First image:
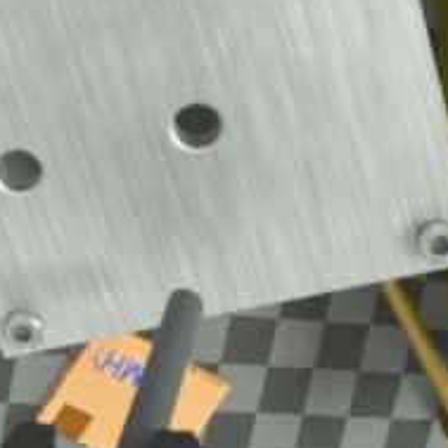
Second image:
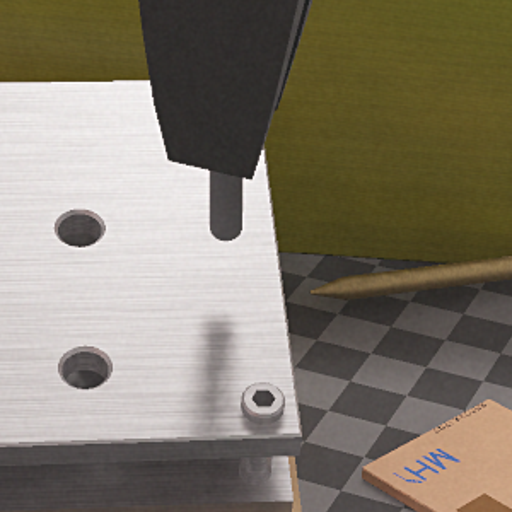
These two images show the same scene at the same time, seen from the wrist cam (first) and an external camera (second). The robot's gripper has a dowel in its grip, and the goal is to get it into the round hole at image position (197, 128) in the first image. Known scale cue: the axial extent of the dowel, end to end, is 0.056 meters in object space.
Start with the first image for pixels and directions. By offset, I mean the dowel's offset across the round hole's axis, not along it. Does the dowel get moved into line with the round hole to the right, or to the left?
right
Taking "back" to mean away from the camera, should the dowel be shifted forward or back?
forward
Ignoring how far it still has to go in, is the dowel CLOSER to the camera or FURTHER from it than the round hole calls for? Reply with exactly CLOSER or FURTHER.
FURTHER
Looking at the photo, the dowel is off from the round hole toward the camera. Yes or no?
No
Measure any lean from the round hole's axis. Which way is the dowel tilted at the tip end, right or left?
Right
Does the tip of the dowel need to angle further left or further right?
Further left
